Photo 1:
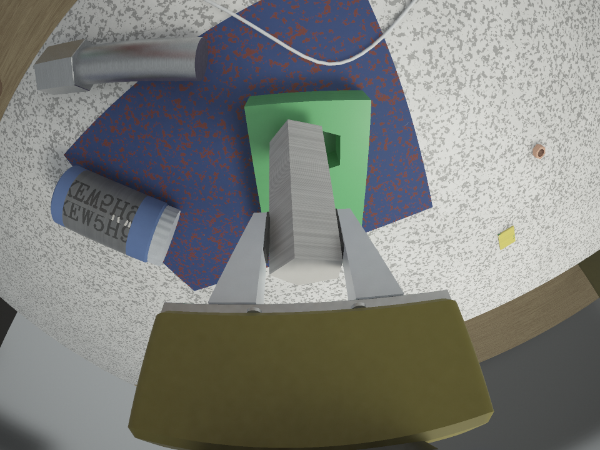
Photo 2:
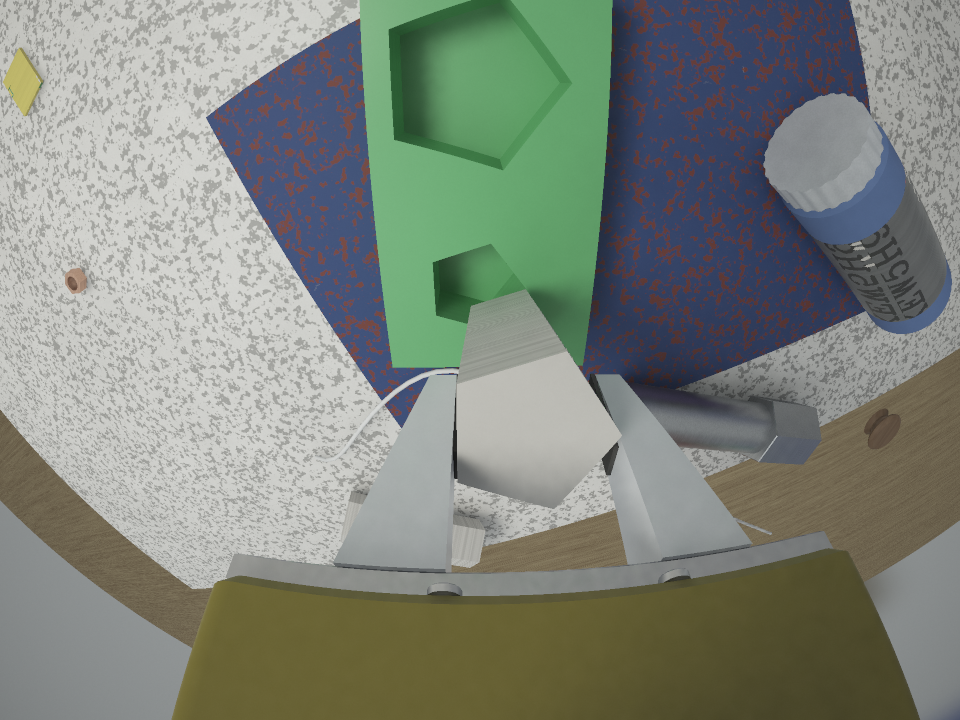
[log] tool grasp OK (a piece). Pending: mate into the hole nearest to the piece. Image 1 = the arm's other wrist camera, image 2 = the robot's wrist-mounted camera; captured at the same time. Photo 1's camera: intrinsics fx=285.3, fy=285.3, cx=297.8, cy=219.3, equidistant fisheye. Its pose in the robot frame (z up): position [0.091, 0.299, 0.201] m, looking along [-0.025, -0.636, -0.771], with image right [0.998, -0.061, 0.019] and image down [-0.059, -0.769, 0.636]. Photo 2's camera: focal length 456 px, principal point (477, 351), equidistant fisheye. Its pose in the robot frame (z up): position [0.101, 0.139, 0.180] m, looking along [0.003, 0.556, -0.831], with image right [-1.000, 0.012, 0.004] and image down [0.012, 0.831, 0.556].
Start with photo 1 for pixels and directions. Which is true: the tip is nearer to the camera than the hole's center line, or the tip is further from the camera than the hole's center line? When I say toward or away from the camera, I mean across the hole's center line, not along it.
Nearer

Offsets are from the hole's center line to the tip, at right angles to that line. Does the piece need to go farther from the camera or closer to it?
Farther from the camera, by 14.6 mm.

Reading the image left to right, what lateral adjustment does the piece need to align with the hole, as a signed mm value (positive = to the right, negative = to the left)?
+11.7 mm

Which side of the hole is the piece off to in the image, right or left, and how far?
Left, 11.7 mm

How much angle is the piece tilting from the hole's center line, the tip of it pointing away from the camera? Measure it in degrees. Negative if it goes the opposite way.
-19

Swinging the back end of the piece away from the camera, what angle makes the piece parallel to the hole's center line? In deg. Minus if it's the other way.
-19

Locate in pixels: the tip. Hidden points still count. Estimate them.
(298, 140)

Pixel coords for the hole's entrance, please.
(317, 151)

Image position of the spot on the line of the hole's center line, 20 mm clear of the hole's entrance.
(320, 165)

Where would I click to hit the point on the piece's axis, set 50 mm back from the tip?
(303, 205)

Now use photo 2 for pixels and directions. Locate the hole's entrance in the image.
(475, 289)

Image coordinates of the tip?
(509, 334)

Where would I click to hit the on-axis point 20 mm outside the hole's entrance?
(475, 315)

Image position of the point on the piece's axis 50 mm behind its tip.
(519, 376)

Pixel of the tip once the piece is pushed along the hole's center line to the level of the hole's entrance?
(508, 320)

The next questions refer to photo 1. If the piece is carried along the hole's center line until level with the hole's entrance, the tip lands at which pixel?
(297, 134)
